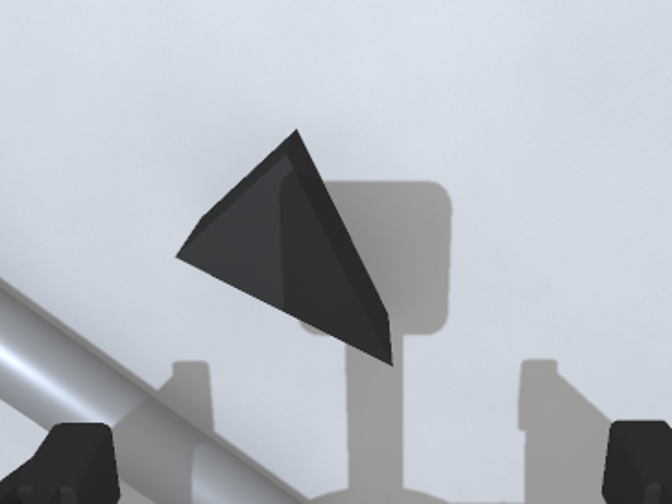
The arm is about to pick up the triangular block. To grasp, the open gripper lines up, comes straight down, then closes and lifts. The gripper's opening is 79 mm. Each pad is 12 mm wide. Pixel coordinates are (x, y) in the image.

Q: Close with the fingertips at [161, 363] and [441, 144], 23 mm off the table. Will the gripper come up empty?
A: No.
